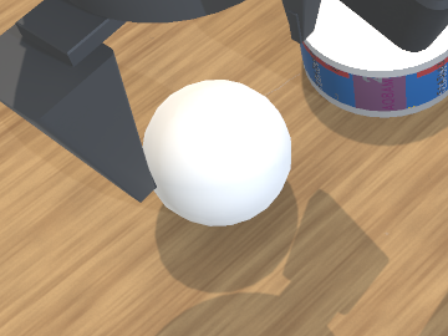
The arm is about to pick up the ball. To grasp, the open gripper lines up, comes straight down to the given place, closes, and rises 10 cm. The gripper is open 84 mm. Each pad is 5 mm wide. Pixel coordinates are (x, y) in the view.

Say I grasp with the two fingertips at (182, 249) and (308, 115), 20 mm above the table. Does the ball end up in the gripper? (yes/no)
yes
